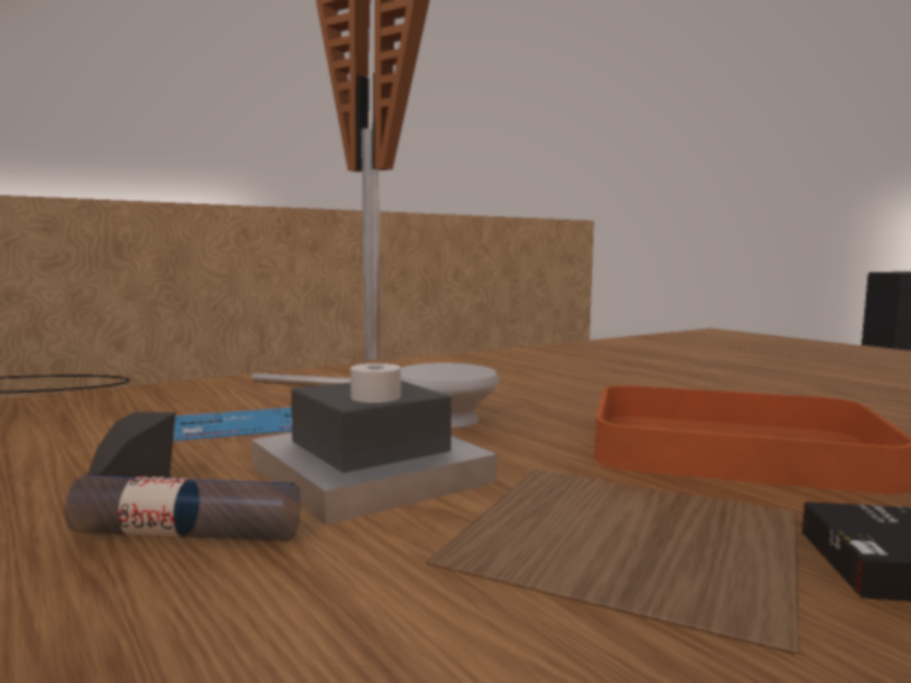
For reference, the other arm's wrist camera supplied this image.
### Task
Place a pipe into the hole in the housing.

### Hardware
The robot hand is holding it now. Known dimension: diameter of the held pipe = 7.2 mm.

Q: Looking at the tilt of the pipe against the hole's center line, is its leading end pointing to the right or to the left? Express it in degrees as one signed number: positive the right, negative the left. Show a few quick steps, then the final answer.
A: Leading end at (372, 357)
50 mm back along its center line: (371, 241)
If it were straight, that would be at (371, 241)
The difference has a component of 0.2 px to the left
At about 2.37 px/mm, that's 0.2 / 2.37 = 0.1 mm
Its upper end leans asin(0.1 / 50) = 0° that way
=> 0
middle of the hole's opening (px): (375, 367)
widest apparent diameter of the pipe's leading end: 16 px
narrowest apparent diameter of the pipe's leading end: 3 px
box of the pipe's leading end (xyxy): [364, 356, 380, 359]
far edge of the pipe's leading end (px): (372, 356)
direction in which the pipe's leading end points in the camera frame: [-0.01, 0.99, 0.17]
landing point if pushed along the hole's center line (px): (372, 366)
